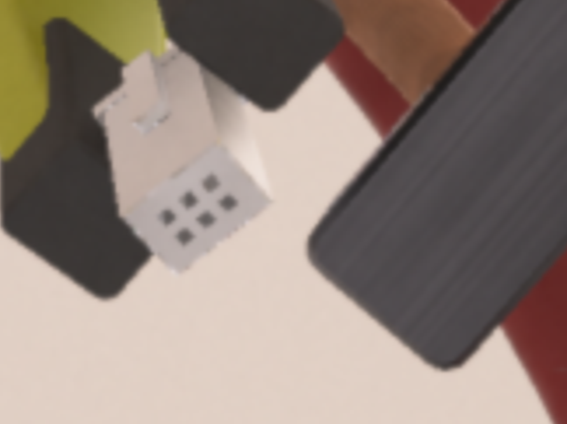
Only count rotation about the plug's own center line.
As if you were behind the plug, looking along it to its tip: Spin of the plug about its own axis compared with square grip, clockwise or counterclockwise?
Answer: Counterclockwise

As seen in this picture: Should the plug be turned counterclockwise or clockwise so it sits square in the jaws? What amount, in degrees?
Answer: 12° counterclockwise
